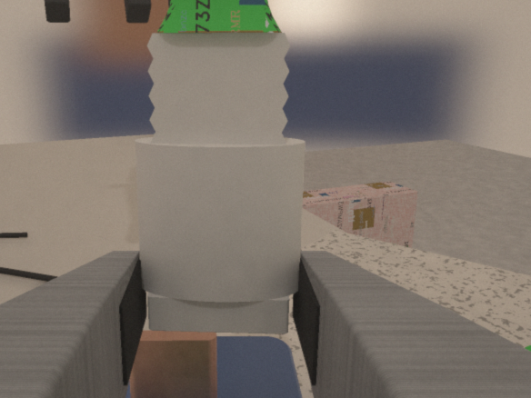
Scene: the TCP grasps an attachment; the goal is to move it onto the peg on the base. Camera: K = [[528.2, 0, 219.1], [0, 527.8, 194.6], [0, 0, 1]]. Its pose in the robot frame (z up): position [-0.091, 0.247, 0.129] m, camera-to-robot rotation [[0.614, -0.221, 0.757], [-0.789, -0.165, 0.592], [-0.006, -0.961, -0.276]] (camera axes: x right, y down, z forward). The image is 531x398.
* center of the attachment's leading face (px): (219, 318)
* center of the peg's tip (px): (171, 335)
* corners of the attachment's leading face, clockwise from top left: (157, 304), (284, 307), (288, 335), (148, 331)
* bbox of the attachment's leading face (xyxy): [148, 304, 288, 335]
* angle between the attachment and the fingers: 90 degrees
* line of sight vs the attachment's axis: 62 degrees
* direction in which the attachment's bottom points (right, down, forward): [0.00, 0.97, 0.26]
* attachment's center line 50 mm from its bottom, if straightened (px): (217, 108)
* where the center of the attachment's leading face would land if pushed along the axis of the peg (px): (219, 355)

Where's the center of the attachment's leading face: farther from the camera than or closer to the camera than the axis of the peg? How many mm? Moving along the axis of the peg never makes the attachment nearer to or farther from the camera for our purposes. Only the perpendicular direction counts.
closer, 10.0 mm

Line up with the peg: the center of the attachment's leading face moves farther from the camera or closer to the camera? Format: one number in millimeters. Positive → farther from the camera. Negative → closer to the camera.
10.0

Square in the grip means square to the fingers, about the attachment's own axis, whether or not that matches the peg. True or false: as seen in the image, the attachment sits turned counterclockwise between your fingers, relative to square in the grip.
False

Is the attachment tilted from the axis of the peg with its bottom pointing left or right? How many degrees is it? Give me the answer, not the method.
0 degrees

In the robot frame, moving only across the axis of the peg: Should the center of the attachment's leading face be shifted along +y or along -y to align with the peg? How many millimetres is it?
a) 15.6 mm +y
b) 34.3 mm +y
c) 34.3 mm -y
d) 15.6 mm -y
a

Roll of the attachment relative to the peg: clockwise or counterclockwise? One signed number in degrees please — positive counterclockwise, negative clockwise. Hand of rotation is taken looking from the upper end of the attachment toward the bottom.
-3

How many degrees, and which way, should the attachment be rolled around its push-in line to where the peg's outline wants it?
3° counterclockwise.

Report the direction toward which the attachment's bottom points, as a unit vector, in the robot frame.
[-0.02, -0.01, -1.00]

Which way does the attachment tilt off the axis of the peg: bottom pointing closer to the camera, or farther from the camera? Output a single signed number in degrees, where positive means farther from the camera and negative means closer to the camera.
-1

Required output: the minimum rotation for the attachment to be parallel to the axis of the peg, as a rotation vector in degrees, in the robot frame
[0, -1, 0]

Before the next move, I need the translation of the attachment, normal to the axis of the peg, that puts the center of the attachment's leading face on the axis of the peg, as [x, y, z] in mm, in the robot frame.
[-0.3, 15.6, 0.0]
